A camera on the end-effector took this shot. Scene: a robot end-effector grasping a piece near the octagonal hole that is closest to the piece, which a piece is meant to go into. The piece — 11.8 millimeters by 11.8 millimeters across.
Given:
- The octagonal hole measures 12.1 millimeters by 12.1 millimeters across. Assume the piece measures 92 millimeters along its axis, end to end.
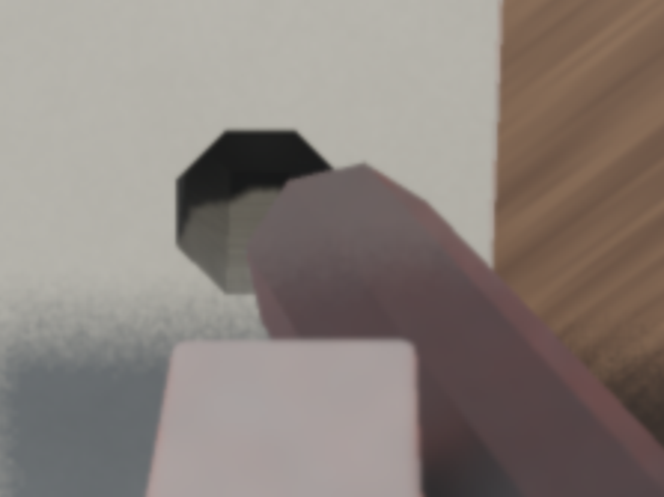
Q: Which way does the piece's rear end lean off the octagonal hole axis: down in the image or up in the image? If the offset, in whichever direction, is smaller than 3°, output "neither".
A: neither

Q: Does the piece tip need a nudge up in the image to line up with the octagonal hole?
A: no

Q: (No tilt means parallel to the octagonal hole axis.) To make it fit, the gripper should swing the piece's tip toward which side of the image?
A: Right

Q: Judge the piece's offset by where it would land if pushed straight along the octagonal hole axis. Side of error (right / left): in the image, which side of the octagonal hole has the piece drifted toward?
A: Right

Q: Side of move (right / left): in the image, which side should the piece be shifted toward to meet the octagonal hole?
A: Left
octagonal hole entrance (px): (260, 213)
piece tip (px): (344, 261)
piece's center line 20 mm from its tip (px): (417, 360)
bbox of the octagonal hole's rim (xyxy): [175, 129, 345, 294]
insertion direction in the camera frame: [0.00, -0.35, 0.94]
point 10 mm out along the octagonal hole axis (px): (260, 251)
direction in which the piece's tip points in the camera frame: [-0.16, -0.34, 0.92]
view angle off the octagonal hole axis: 14.8°
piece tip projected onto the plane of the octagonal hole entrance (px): (333, 177)
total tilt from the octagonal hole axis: 9.4°
